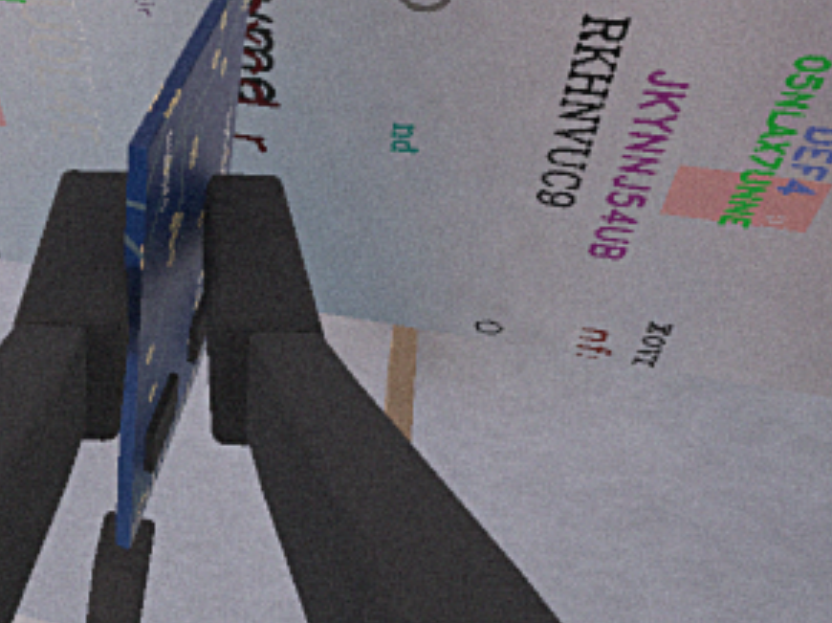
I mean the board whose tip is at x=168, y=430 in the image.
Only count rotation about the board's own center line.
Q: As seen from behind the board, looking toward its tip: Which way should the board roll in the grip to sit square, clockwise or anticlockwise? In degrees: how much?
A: 19° anticlockwise
